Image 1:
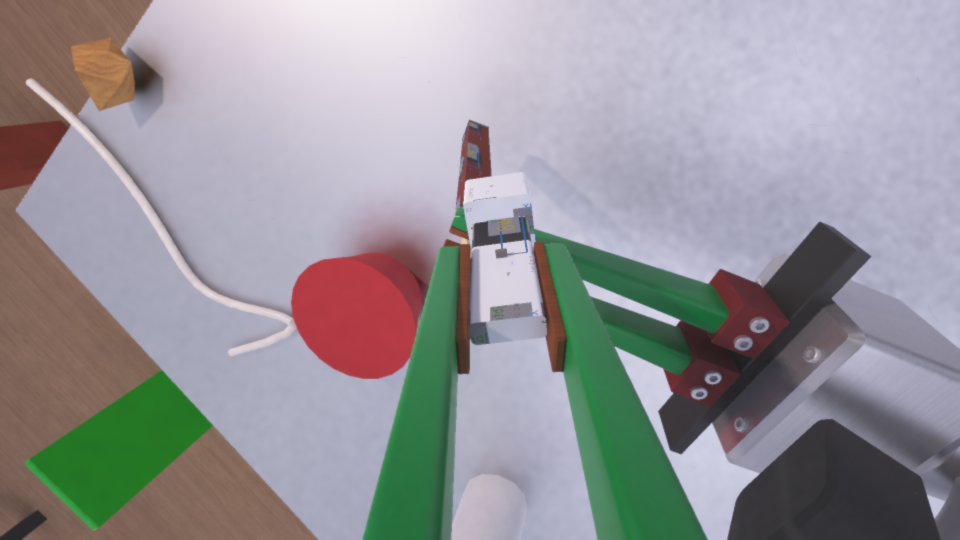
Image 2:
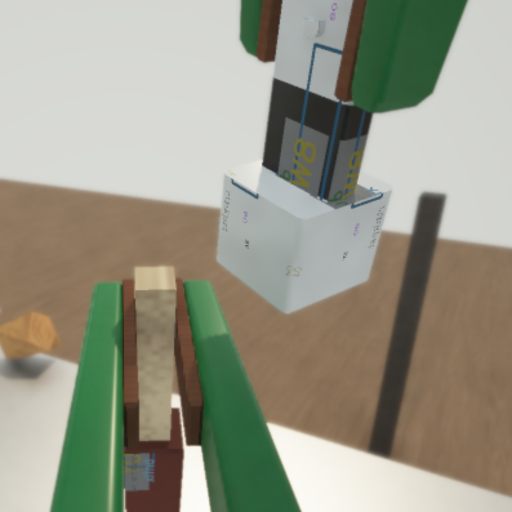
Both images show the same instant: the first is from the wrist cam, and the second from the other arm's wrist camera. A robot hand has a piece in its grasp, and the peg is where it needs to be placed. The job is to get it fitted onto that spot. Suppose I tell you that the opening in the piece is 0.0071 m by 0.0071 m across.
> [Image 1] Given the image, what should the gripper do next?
Twist the piece 29.3° clockwise, as seen from its tail end. Shift the piece 8.5 mm left and 20.1 mm to the far side. Then slide it straight on.

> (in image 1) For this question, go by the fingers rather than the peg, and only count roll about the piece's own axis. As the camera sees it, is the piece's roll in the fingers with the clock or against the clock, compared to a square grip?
against the clock

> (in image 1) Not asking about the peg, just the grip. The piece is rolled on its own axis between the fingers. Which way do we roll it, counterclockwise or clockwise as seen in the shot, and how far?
Clockwise, 7.3°
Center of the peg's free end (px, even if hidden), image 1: (472, 260)
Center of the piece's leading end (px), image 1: (498, 203)
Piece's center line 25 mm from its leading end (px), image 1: (501, 244)
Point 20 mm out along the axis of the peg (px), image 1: (472, 296)
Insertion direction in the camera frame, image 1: [0.01, -0.54, 0.84]
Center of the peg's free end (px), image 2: (155, 277)
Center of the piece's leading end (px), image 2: (290, 270)
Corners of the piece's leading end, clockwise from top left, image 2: (213, 260), (293, 231), (371, 280), (285, 316)
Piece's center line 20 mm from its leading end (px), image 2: (310, 152)
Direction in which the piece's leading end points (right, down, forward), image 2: [0.02, 0.79, 0.61]
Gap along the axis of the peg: 1.2 mm
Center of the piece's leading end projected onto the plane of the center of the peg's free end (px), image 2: (288, 276)
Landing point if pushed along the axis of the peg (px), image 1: (498, 202)
